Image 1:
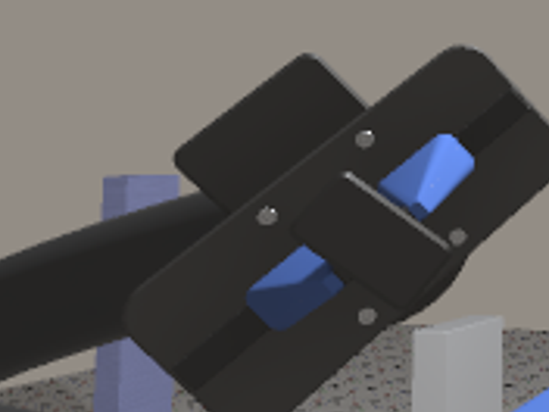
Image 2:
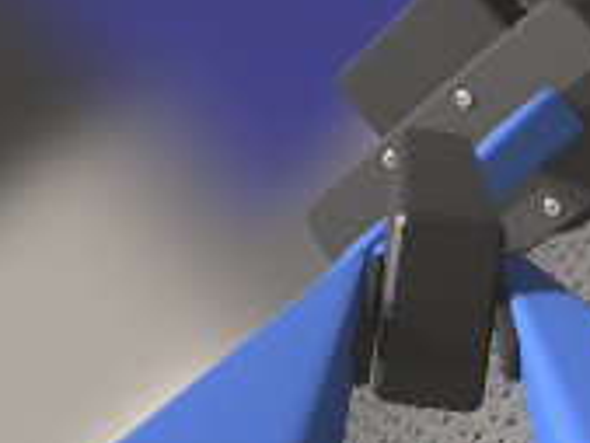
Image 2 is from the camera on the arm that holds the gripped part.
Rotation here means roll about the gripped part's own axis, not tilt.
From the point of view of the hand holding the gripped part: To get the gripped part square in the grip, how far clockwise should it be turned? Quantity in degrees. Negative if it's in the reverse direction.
-9
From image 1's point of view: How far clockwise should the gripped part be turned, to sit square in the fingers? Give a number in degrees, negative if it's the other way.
+9
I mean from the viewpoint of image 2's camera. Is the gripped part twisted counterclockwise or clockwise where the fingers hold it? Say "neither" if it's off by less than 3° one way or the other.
Clockwise
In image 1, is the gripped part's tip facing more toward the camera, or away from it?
Toward
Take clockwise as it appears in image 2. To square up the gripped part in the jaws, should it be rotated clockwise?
No
